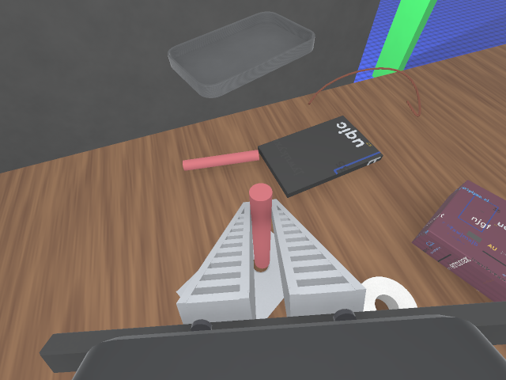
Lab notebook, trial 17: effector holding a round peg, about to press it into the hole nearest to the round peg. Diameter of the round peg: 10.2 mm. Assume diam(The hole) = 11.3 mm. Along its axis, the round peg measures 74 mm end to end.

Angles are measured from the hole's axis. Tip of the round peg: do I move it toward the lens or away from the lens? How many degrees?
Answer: Away from the lens, 6°
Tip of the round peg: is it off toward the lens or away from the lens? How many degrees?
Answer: Toward the lens, 6°
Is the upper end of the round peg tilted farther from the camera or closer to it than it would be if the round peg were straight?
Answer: farther
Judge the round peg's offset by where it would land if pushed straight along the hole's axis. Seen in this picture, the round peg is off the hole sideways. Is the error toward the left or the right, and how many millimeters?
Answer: Toward the right, 1.2 mm
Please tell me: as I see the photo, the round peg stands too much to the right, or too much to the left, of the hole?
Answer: Too much to the right
